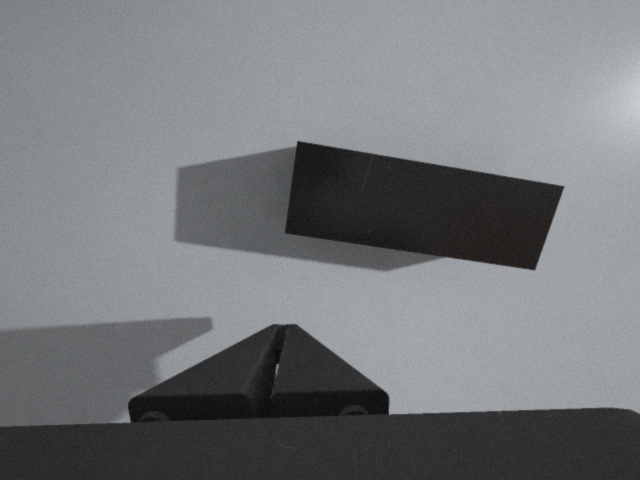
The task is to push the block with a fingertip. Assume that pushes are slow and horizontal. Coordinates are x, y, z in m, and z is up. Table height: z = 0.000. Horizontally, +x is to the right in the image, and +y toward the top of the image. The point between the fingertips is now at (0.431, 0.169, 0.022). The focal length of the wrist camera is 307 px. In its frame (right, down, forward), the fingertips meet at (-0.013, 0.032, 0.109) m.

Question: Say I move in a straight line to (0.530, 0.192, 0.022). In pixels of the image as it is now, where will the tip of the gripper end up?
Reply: (567, 267)

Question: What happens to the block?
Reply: It slides along with almost no turn.

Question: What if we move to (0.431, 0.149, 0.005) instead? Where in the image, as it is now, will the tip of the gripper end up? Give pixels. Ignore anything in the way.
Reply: (288, 350)
